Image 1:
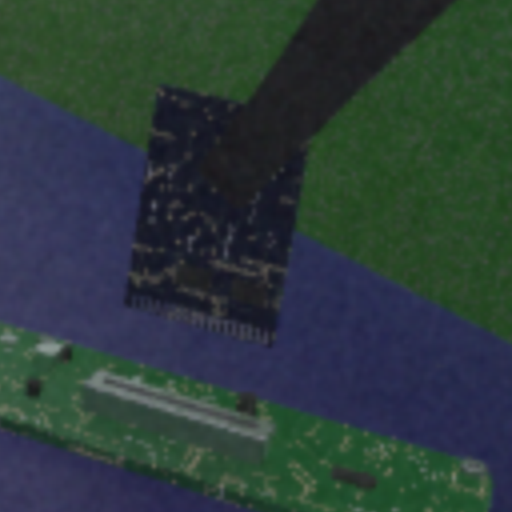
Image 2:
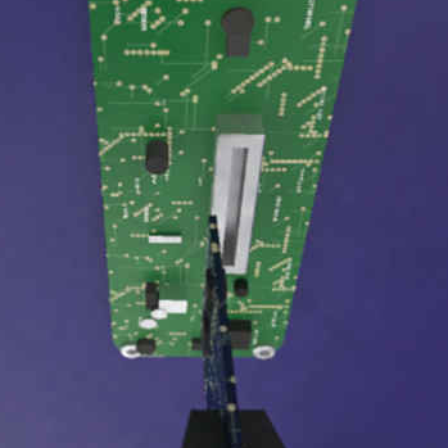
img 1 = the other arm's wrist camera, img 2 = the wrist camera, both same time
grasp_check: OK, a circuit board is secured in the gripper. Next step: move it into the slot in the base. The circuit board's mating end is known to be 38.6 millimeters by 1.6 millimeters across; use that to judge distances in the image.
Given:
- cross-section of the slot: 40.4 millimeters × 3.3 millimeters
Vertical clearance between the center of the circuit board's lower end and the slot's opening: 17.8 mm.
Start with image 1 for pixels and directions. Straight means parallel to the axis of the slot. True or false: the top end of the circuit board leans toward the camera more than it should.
True
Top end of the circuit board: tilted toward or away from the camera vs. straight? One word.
toward
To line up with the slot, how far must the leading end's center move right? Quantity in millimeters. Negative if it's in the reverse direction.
-1.2
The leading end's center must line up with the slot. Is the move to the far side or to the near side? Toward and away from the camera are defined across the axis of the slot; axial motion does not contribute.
Near side
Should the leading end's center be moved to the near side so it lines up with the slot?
Yes
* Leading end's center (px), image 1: (197, 325)
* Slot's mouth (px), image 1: (178, 402)
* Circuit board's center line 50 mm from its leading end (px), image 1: (230, 132)
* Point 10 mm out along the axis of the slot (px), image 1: (185, 365)
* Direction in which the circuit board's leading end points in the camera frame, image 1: [-0.15, 0.96, 0.24]
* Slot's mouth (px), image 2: (233, 211)
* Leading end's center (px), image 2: (207, 275)
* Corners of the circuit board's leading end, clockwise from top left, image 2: (208, 214), (216, 214), (207, 326), (200, 326)
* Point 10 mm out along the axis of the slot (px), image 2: (236, 245)
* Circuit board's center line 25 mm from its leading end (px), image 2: (217, 382)
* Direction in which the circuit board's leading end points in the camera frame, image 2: [-0.03, -0.70, 0.72]
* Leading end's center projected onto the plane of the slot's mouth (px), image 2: (204, 212)
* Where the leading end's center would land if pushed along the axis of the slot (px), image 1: (185, 392)
